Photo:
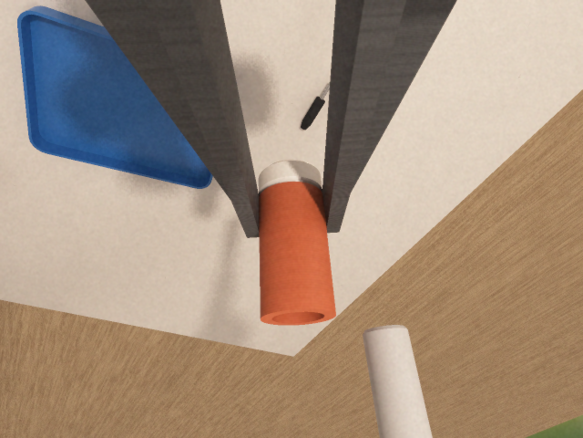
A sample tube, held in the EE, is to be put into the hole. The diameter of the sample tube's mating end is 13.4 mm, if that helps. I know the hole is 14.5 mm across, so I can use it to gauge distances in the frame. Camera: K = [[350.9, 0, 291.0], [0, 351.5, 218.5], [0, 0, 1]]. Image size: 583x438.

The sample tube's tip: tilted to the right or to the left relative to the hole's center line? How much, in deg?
1.5 deg left
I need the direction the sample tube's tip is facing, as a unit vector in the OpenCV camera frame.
[-0.08, -0.88, 0.47]
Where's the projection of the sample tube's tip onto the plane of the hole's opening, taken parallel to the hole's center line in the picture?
(382, 321)
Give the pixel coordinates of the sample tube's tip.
(384, 329)
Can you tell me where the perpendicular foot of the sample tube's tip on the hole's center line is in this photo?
(298, 327)
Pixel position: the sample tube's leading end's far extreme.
(382, 332)
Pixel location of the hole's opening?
(298, 317)
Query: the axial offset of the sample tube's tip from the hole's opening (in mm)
2
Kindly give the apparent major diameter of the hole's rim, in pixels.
53
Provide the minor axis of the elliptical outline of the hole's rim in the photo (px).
11
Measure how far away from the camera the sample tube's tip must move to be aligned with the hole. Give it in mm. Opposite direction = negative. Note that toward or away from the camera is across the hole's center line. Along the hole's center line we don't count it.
-15
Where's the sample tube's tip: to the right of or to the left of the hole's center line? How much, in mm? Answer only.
24 mm right
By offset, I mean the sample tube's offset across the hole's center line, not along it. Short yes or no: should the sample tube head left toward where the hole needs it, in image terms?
Yes
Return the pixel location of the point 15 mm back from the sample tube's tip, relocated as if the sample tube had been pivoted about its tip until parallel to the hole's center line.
(393, 384)
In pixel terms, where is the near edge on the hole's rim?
(294, 312)
